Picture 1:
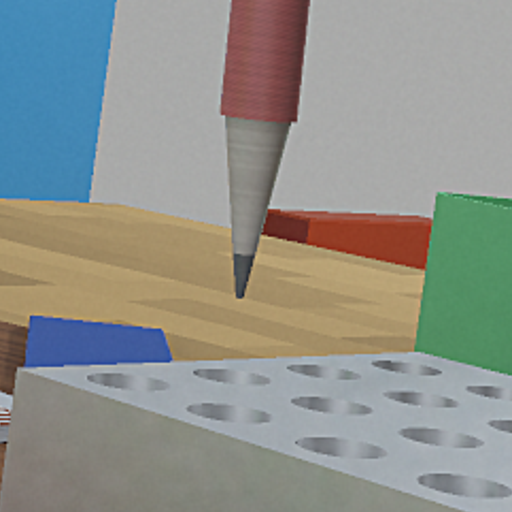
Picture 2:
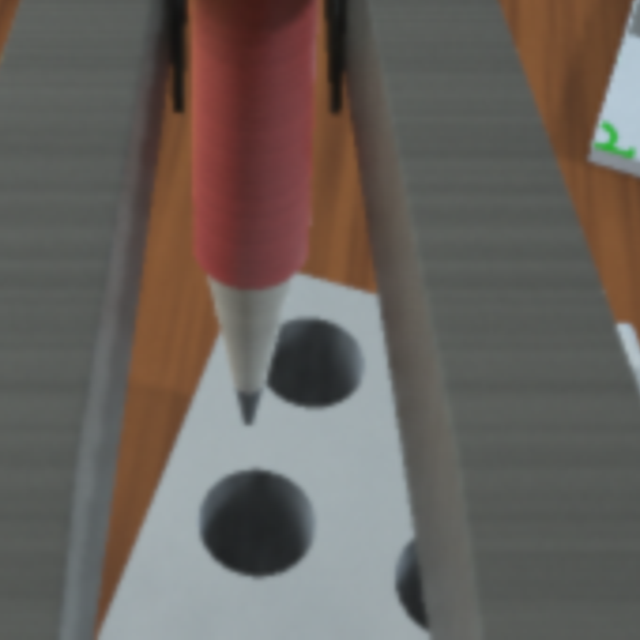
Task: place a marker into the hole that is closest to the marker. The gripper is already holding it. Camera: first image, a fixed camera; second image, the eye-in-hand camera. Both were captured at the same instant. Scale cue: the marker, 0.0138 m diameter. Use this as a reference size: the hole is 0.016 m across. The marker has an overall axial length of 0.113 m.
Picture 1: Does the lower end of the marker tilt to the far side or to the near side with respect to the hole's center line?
Far side

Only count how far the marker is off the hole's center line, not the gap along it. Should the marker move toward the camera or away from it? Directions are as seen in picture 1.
away

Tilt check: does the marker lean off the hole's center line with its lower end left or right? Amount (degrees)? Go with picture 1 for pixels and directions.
Right, 2°

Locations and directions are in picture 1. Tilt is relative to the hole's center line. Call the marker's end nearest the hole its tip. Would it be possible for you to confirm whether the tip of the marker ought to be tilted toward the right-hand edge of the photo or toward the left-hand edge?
It ought to be tilted toward the left-hand edge.

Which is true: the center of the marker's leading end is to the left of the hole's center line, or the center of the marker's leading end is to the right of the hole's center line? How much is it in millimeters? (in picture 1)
Left, 1.2 mm
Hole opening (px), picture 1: (230, 413)
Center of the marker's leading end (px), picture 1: (239, 298)
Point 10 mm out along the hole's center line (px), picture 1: (238, 358)
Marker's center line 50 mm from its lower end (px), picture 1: (268, 19)
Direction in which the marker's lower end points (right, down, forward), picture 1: [-0.12, 0.99, 0.07]
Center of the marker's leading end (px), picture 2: (248, 420)
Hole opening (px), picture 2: (257, 521)
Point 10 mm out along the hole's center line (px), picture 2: (260, 476)
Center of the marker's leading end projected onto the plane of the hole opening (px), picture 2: (240, 519)
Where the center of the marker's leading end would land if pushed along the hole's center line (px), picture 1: (223, 414)

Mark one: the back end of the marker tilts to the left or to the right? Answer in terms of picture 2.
left

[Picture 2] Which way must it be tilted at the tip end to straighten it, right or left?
left
